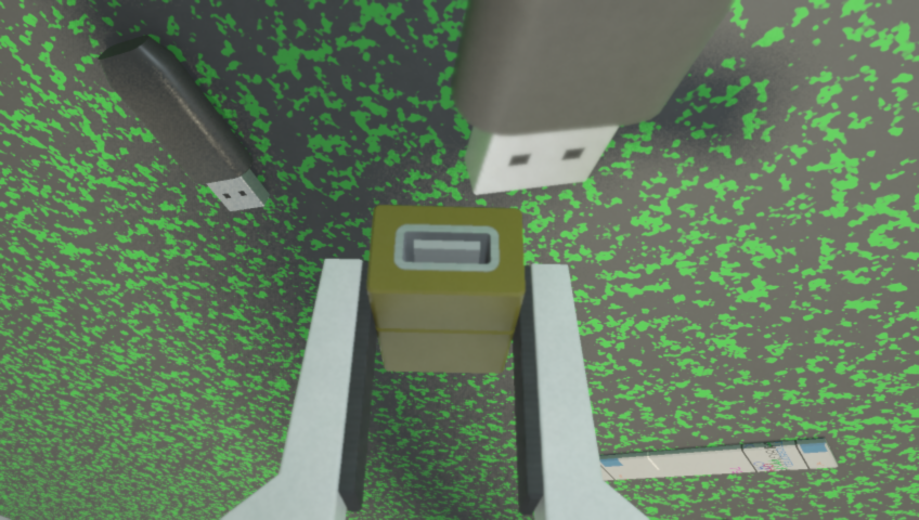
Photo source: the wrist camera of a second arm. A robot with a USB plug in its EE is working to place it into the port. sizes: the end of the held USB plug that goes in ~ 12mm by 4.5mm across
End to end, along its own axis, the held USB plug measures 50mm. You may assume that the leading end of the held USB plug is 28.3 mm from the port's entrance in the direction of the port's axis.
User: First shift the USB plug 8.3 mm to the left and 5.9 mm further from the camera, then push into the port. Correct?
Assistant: Not yet. Swing the USB plug's back end 7° to the left and 2° further from the camera, pivoting on its leading end. Turn it 14° clockwise, as seen from its back end. Then make that move, and slide it straight in.

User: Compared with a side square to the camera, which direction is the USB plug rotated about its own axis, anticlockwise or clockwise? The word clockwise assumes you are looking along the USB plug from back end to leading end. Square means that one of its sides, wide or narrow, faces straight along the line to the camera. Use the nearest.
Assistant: Anticlockwise

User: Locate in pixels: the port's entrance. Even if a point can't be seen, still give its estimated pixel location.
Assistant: [447, 247]

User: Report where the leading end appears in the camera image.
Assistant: [525, 169]

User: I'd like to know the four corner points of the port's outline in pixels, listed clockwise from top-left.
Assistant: [403, 231], [490, 233], [491, 264], [401, 262]

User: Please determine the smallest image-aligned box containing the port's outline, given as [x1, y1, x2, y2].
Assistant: [401, 231, 491, 264]

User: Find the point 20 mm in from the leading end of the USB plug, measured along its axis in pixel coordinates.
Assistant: [590, 23]

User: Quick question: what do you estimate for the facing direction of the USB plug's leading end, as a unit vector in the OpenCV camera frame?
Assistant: [-0.15, 0.42, 0.89]

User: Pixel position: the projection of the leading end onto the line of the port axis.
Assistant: [450, 116]

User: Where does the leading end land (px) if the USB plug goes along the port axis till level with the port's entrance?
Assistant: [501, 290]
